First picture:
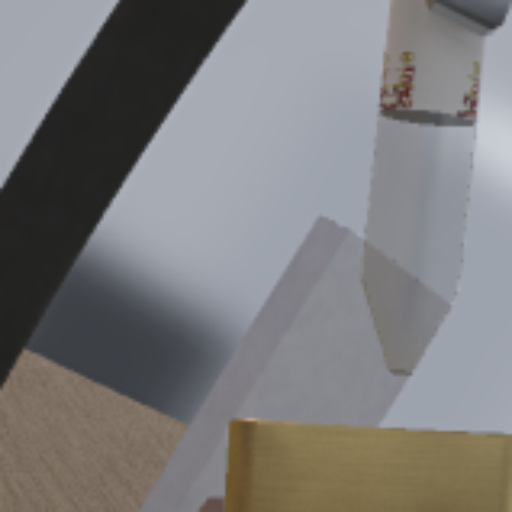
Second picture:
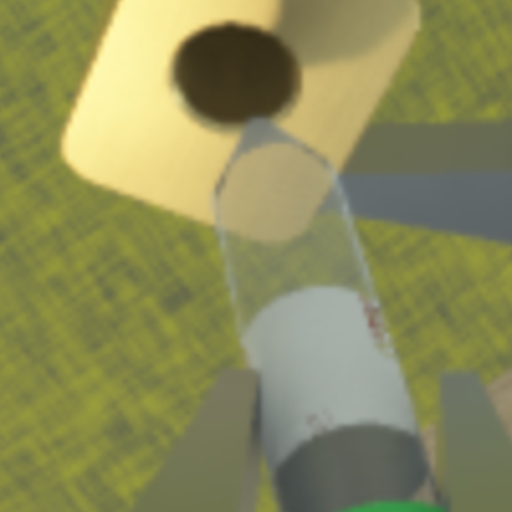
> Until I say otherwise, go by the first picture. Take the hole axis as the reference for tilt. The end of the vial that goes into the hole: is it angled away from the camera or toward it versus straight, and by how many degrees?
Away from the camera, 12°
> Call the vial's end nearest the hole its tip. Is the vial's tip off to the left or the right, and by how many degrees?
The left, 3°
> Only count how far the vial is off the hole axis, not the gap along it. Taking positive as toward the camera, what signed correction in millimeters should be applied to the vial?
-5 mm
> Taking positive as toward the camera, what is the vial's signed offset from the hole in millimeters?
+5 mm
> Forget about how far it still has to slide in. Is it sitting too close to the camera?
Yes
